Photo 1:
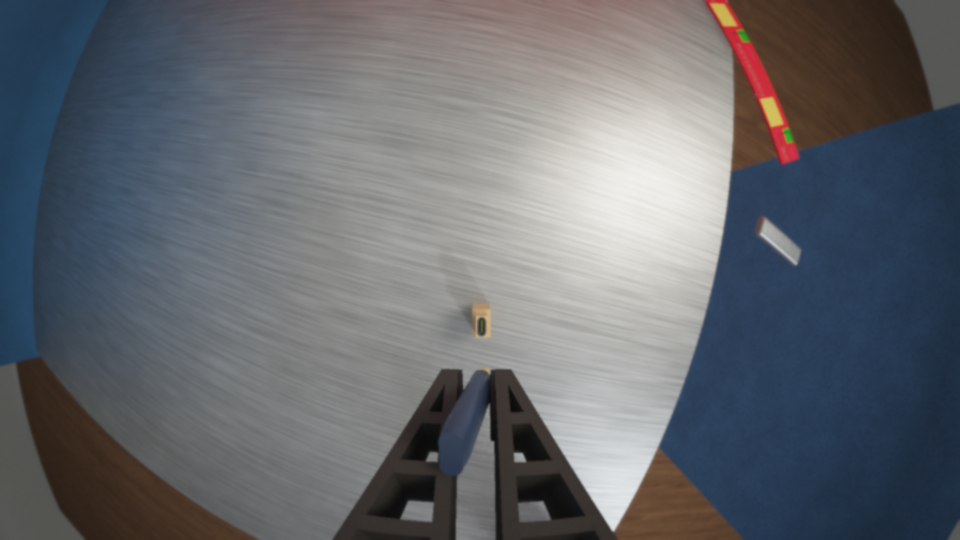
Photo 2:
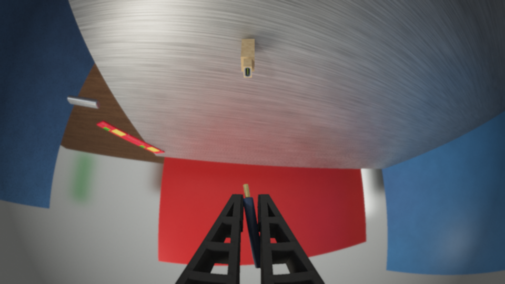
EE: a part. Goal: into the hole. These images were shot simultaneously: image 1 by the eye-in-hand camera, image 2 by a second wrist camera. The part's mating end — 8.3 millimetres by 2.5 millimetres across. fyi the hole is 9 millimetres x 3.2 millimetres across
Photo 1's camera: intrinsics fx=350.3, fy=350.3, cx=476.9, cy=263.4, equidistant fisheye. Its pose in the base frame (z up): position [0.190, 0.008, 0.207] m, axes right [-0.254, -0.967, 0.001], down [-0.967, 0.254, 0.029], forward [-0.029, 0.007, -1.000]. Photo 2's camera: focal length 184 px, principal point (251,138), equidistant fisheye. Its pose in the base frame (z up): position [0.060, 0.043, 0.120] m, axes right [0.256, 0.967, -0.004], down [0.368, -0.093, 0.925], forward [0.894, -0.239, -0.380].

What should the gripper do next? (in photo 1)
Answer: Tilt the part's rear end 10° right, pivoting on its tip. Then guide it straight in.
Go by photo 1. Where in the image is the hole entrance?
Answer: (481,326)
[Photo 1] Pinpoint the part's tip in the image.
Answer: (485,379)
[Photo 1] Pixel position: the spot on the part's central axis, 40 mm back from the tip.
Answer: (455,445)
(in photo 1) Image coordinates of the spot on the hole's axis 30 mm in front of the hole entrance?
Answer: (482,341)
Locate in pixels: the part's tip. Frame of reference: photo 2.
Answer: (245,185)
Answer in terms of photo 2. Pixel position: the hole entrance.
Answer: (247,72)
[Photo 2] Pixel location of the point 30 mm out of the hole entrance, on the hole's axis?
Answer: (246,107)
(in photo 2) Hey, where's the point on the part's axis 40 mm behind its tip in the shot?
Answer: (258,258)
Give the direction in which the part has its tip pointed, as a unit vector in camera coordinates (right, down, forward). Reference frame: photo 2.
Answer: [-0.16, -0.92, 0.36]
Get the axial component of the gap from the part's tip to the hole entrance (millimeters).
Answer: 77.0 mm
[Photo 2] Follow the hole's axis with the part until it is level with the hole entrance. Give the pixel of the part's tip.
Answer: (247,71)
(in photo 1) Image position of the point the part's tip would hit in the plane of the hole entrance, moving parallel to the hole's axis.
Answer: (481,327)
